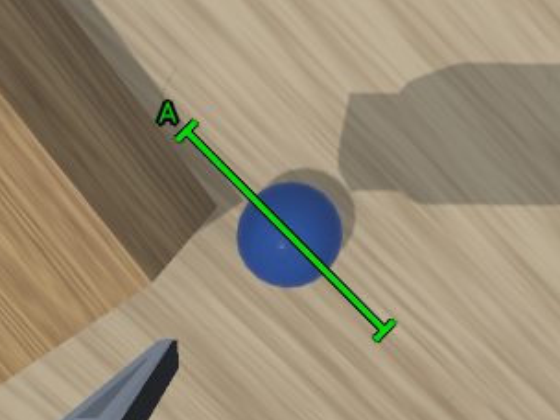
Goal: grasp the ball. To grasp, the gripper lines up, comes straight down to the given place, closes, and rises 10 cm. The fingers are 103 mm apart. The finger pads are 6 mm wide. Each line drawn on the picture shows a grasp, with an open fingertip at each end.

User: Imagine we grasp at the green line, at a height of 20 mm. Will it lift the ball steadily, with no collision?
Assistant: Yes
